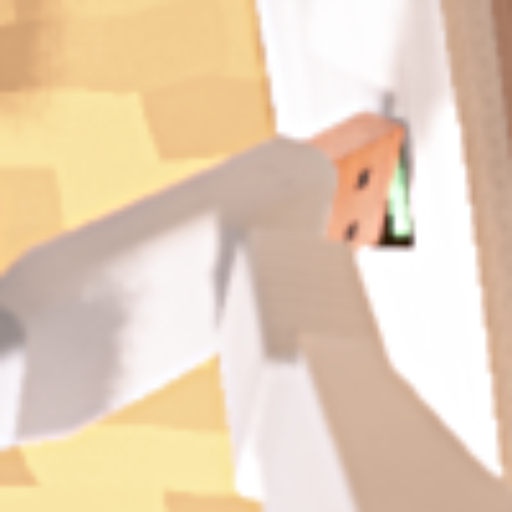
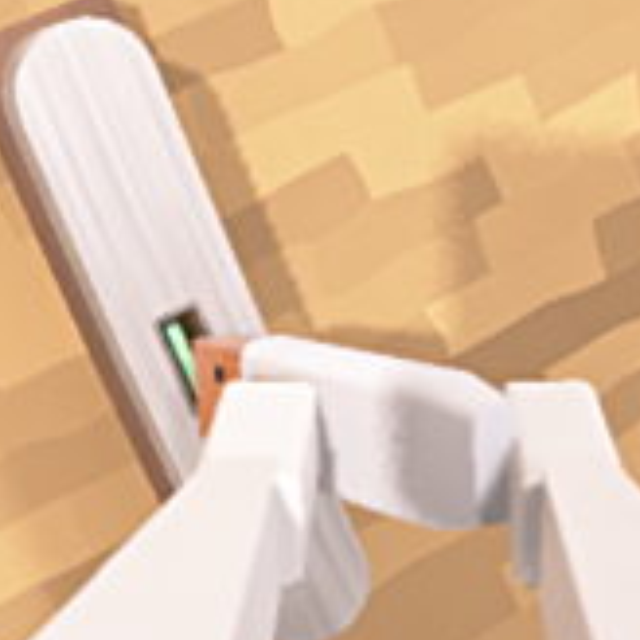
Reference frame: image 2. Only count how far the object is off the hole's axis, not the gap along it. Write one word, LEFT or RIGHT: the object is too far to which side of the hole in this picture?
RIGHT
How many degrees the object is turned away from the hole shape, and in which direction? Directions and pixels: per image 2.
21° clockwise
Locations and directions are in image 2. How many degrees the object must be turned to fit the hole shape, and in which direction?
21° counterclockwise
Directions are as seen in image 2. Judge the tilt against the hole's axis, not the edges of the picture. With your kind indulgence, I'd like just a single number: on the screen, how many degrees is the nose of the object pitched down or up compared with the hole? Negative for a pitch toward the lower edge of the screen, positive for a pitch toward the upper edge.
-2°
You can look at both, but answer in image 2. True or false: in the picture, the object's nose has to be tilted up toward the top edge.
True
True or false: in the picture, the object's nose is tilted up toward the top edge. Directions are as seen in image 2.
False
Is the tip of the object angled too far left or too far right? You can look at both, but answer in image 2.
Too far left
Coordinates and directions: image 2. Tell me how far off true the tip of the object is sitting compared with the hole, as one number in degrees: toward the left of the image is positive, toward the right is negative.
18°
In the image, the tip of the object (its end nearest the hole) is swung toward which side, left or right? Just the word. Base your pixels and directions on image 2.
left
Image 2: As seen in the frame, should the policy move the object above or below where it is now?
Above
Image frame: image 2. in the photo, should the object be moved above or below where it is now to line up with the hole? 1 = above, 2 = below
1
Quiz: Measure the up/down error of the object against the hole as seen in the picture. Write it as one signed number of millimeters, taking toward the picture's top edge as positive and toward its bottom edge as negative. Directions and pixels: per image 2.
-2 mm
